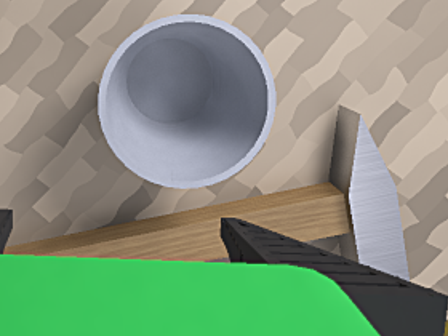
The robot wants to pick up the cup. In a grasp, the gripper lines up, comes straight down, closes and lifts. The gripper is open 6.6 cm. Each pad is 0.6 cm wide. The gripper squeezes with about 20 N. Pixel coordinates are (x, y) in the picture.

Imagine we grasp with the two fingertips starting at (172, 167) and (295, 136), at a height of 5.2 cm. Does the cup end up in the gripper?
No
